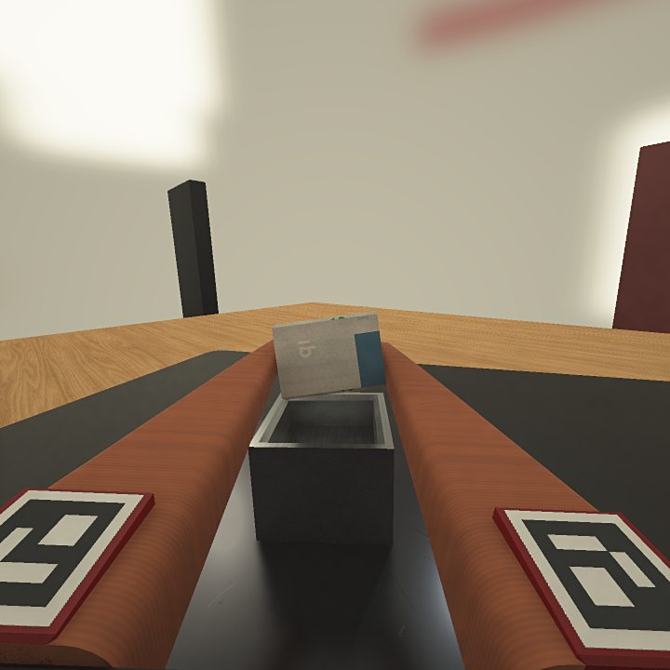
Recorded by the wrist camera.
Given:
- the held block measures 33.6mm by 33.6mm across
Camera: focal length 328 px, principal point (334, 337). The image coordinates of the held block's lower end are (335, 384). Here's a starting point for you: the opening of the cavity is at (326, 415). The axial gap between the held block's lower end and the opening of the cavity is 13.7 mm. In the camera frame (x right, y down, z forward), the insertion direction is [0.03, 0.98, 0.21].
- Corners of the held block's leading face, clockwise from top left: (298, 382), (373, 372), (383, 387), (285, 400)
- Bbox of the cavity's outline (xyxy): [266, 396, 378, 440]
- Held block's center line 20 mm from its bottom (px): (327, 330)
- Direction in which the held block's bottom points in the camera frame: [0.14, 0.99, 0.04]
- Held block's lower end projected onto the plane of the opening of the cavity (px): (336, 418)
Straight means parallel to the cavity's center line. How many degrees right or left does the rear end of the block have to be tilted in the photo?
6° right.
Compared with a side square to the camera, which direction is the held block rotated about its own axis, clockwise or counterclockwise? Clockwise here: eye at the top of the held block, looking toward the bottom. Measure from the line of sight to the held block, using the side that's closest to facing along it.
Clockwise
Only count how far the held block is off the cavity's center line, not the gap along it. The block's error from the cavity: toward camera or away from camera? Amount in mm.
Toward camera, 3.2 mm.
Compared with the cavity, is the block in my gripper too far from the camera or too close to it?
It's too close to the camera.
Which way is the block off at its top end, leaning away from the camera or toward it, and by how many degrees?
Away from the camera, 10°
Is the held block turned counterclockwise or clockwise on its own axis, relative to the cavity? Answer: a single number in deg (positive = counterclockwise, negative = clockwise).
4
